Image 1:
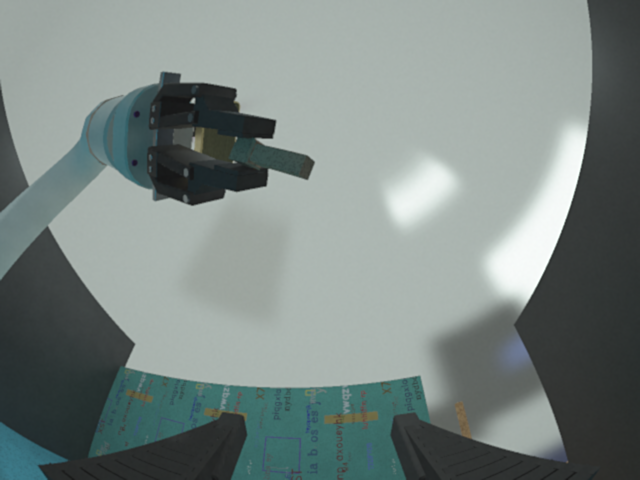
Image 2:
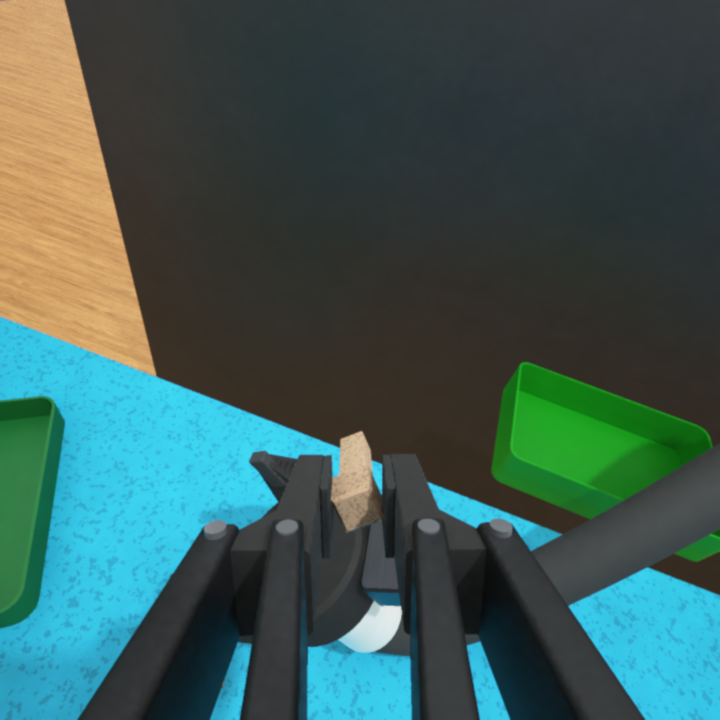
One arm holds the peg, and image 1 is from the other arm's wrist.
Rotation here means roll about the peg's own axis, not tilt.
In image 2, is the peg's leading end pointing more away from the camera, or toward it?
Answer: away

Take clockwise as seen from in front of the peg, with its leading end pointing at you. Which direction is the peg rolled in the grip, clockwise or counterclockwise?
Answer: clockwise
